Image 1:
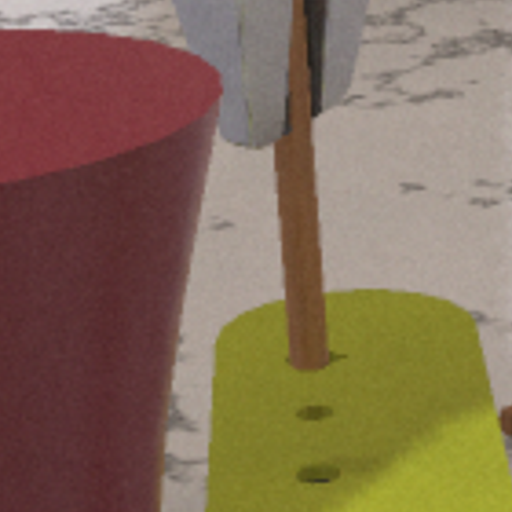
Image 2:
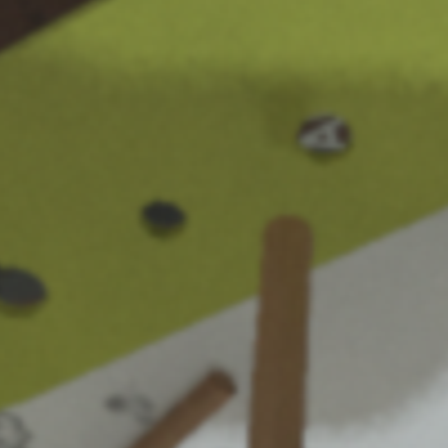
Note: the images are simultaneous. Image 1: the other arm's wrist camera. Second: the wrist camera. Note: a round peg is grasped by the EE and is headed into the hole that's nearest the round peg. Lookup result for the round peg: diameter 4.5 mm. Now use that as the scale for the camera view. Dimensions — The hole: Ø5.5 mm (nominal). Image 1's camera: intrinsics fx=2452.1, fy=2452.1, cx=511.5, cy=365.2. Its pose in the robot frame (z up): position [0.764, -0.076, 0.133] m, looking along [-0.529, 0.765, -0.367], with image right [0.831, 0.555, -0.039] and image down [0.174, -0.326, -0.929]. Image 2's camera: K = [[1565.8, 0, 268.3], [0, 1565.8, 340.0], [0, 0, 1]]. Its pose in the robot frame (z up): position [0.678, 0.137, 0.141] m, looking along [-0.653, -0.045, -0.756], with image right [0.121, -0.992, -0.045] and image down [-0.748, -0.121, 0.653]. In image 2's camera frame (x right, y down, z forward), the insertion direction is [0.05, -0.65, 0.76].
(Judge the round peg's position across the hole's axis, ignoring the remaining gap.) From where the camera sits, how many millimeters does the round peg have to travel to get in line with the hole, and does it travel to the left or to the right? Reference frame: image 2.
2.9 mm, to the right

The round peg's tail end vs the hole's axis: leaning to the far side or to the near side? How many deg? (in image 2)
0°

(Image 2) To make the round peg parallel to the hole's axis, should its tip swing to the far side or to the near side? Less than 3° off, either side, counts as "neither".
neither
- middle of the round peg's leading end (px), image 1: (309, 365)
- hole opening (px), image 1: (317, 473)
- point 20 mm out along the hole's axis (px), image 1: (305, 313)
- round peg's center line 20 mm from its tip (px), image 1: (297, 202)
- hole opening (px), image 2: (324, 140)
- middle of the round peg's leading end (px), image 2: (288, 232)
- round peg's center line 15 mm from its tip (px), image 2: (281, 341)
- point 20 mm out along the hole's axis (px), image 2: (320, 270)
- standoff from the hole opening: 12.2 mm
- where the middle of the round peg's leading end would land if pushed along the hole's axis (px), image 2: (292, 155)
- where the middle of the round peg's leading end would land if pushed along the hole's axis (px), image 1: (317, 461)
